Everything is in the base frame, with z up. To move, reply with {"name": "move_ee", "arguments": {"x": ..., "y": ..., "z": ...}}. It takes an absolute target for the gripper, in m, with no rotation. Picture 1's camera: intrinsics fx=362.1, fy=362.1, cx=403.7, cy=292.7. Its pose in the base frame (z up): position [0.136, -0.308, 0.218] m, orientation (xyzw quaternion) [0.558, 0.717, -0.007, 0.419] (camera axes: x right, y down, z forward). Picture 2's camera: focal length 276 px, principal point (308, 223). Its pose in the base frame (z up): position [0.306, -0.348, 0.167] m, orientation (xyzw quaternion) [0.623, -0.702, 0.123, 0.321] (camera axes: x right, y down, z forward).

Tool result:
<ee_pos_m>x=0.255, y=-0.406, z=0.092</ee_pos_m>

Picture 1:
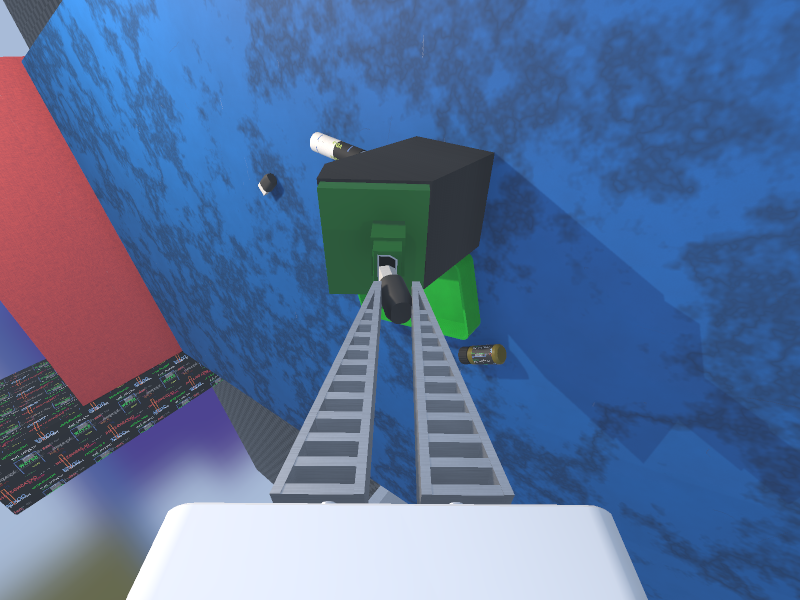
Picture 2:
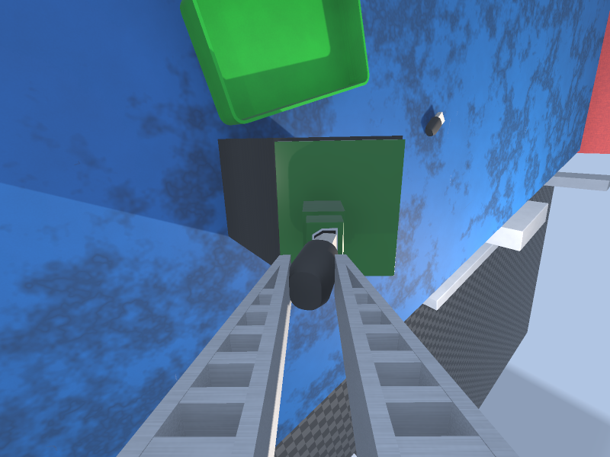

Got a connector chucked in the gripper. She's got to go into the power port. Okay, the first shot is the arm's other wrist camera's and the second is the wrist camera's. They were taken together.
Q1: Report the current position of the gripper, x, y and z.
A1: x=0.255, y=-0.406, z=0.092
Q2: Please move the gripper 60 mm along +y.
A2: {"name": "move_ee", "arguments": {"x": 0.255, "y": -0.346, "z": 0.092}}
